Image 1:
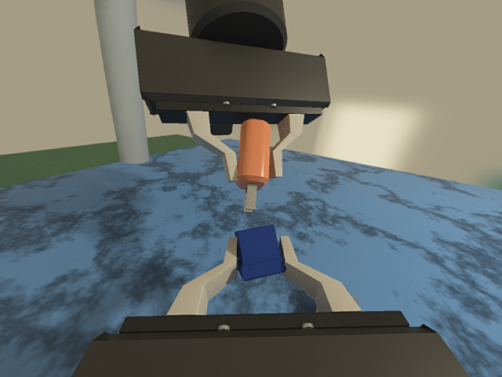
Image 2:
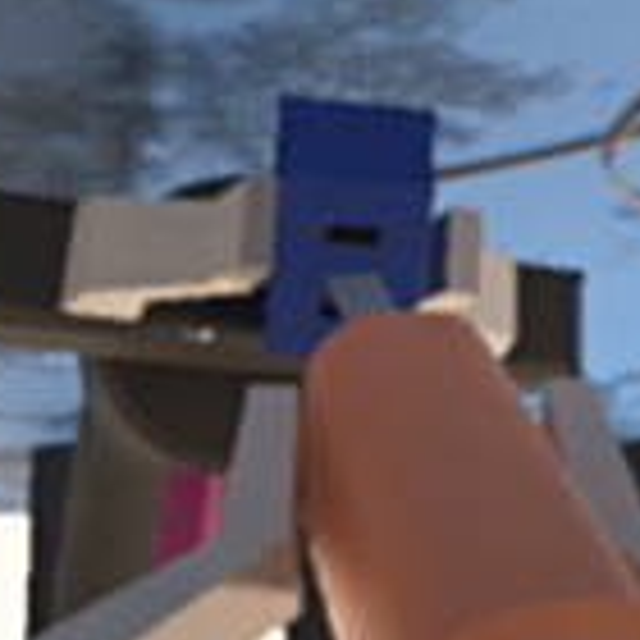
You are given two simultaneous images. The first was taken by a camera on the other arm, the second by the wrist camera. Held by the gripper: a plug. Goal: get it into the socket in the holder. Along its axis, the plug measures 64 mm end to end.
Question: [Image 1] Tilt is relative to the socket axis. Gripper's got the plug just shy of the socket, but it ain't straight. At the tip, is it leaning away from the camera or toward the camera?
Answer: Toward
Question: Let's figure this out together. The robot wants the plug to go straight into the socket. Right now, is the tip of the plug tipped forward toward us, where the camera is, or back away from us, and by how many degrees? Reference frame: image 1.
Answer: Forward toward us, 2 degrees.
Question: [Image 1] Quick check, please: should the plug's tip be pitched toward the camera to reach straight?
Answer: No
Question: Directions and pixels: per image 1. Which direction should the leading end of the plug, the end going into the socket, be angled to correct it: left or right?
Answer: right
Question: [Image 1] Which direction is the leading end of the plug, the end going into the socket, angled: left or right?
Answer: left
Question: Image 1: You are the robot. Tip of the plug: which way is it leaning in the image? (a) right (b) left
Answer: b
